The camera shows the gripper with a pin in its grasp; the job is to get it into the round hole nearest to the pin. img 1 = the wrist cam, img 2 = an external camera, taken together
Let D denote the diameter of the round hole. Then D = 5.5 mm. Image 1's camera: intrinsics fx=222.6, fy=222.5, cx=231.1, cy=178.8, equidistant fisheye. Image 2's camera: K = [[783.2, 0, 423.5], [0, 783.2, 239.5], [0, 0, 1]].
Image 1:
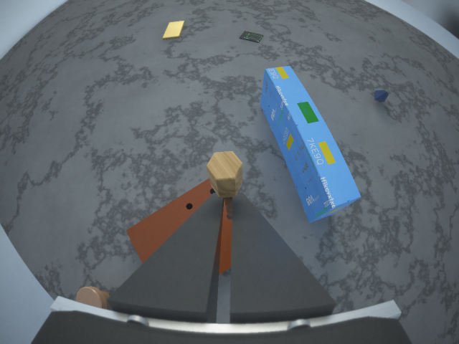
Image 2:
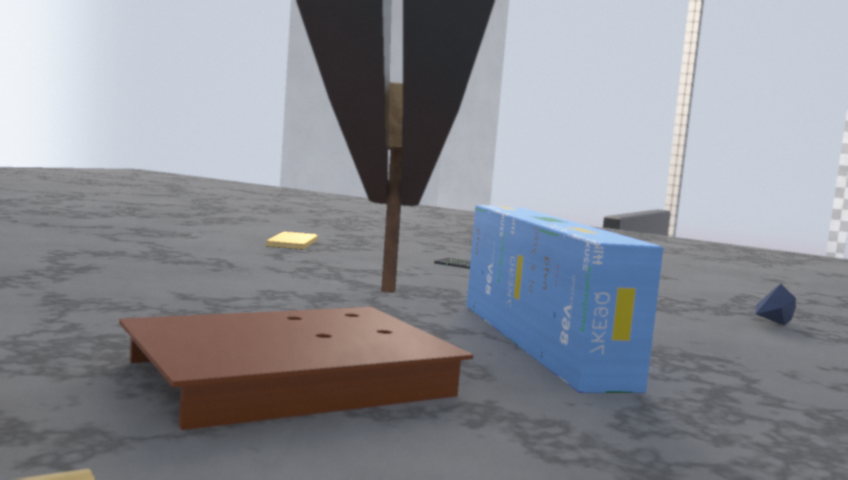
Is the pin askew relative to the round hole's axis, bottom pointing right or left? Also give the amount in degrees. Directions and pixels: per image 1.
right, 1°

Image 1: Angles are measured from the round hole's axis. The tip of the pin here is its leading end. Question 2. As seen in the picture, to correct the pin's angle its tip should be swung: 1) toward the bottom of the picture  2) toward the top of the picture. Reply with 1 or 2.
2

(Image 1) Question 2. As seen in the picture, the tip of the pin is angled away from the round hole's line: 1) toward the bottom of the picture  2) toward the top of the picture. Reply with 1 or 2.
1
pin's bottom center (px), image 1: (230, 213)
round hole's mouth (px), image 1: (230, 216)
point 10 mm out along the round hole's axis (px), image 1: (230, 213)
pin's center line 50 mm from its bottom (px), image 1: (226, 186)
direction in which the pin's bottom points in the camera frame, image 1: [0.03, 0.44, 0.90]
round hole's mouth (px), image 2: (384, 331)
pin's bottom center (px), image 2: (388, 291)
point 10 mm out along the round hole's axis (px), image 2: (386, 304)
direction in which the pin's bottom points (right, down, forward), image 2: [-0.07, 1.00, 0.05]
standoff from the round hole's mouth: 15 mm
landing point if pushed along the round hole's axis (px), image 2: (385, 332)
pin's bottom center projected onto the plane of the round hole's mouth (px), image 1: (230, 217)
